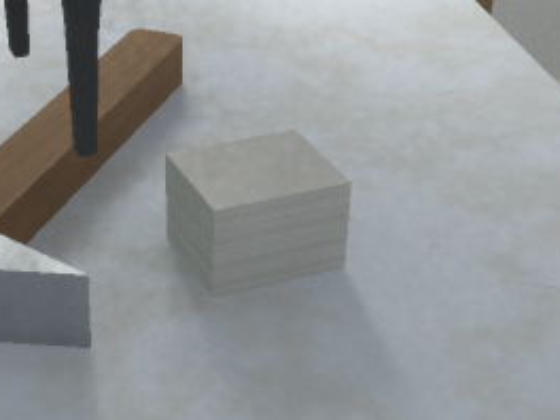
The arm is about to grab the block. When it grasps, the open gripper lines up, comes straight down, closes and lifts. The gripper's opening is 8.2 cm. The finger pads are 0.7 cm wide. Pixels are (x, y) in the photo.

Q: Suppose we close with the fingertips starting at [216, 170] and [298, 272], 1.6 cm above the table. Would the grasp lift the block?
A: Yes
